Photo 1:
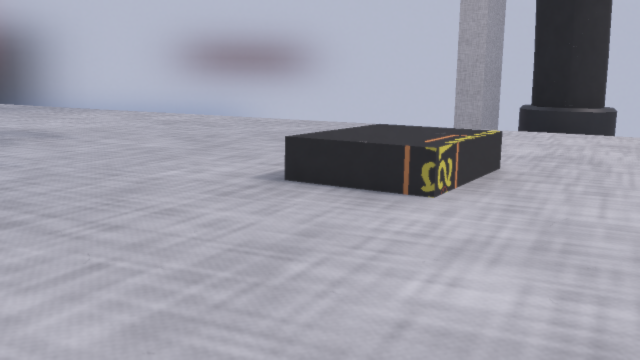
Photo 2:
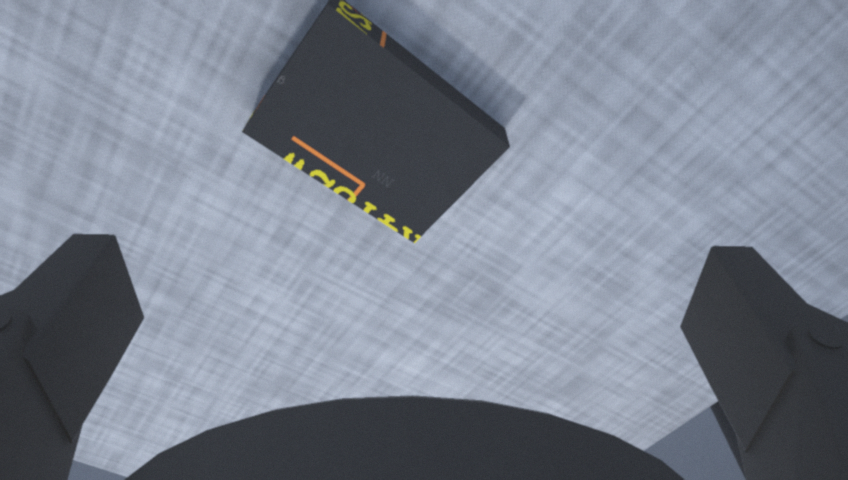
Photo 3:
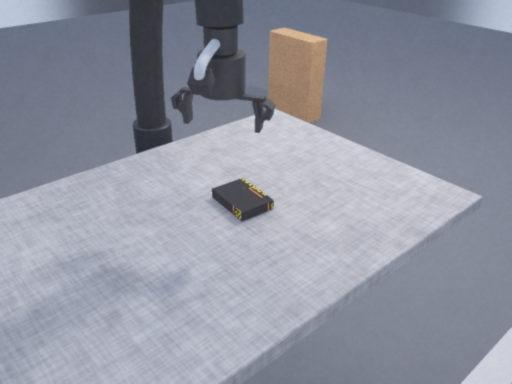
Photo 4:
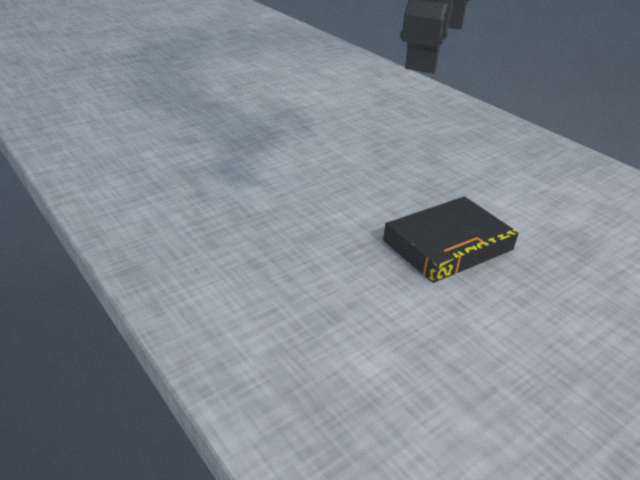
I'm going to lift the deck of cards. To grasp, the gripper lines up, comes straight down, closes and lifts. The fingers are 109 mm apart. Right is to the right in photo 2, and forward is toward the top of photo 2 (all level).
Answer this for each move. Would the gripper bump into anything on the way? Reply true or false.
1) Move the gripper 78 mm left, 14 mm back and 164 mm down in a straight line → true
